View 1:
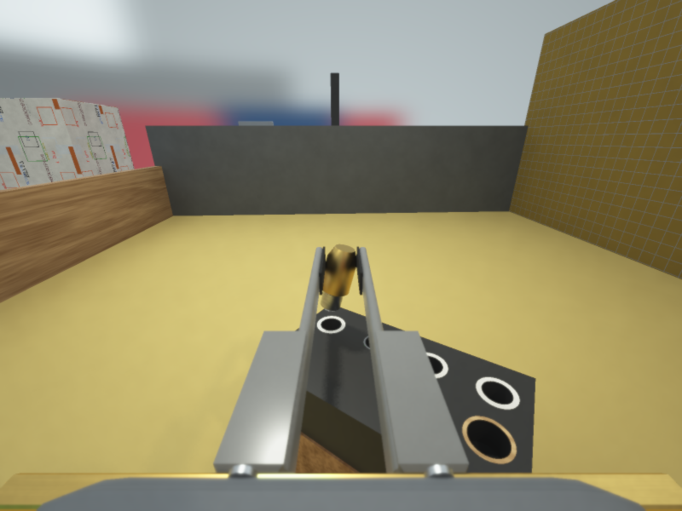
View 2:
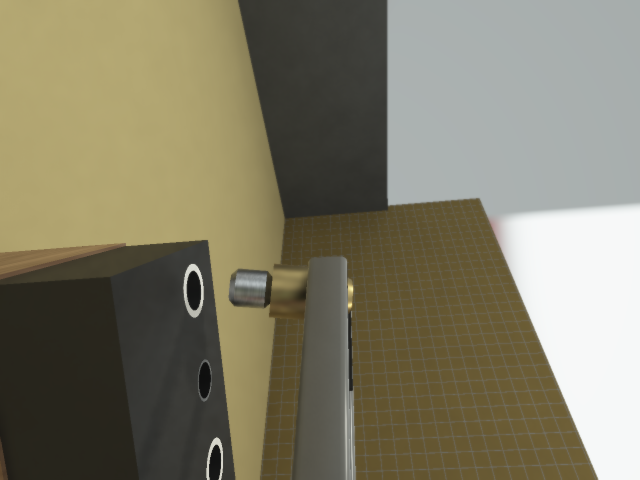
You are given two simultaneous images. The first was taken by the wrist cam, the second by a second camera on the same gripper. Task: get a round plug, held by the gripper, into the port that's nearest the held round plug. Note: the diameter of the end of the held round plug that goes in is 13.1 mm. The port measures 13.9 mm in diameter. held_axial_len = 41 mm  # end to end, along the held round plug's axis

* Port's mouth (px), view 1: (331, 324)
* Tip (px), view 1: (329, 307)
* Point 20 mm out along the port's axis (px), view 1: (330, 298)
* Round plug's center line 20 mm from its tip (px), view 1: (336, 280)
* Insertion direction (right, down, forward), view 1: [0.00, 0.92, 0.38]
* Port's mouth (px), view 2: (194, 290)
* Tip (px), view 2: (230, 286)
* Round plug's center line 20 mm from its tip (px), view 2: (288, 291)
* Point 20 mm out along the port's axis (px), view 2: (250, 286)
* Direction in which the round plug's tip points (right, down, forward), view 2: [-0.99, -0.09, -0.09]
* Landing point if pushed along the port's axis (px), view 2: (193, 289)
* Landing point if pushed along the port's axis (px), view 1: (329, 324)

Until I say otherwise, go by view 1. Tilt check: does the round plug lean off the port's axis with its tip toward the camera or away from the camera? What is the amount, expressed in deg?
0 deg

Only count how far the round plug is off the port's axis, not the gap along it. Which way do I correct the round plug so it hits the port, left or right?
right

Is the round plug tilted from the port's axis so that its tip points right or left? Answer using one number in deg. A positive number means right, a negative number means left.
-14

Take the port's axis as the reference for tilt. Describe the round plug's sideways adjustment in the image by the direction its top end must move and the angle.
Left, 14°

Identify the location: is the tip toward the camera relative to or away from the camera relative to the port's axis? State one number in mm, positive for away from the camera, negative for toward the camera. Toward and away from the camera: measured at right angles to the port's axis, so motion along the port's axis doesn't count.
-0.2
